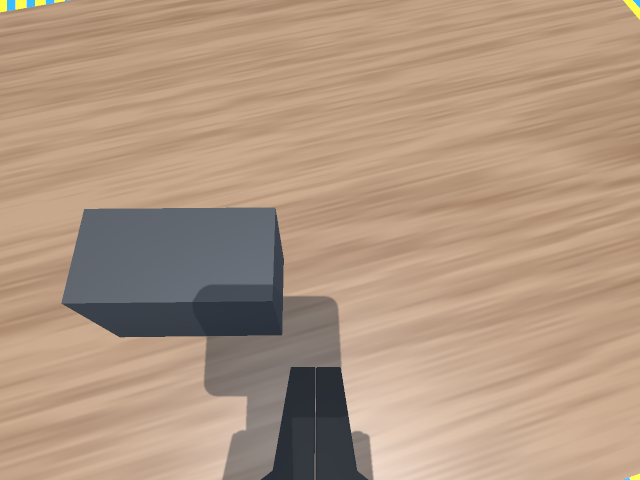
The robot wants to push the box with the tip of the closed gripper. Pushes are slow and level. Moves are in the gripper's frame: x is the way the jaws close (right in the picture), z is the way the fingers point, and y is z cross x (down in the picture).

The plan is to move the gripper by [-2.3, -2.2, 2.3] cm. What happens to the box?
It slides, and turns counterclockwise by about 20° (seen from above).
